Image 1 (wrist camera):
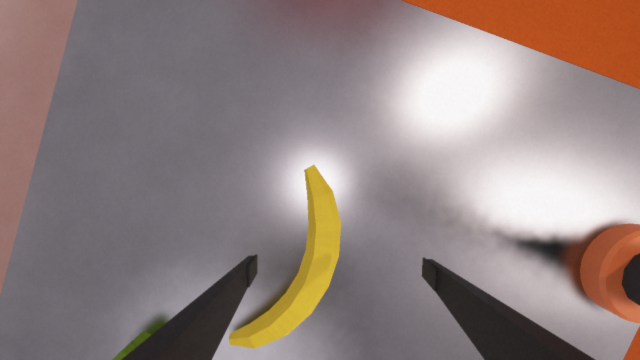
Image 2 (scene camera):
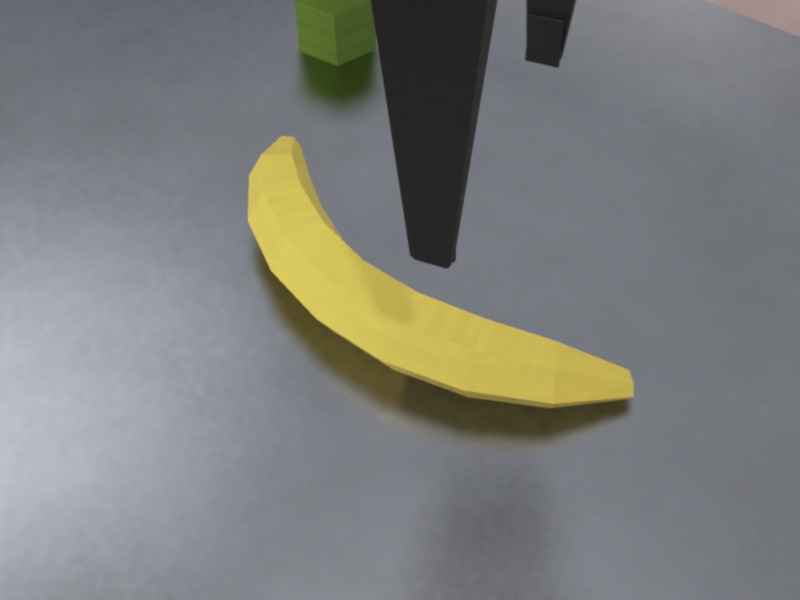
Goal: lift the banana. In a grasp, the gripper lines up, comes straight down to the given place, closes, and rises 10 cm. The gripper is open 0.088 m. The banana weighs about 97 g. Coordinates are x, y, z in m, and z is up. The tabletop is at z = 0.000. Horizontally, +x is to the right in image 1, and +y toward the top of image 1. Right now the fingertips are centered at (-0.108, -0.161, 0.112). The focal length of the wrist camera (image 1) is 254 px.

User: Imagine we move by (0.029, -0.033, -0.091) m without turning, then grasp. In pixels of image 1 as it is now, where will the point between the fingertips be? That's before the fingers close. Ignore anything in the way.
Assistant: (365, 259)

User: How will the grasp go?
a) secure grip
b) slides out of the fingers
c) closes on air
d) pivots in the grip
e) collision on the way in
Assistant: e
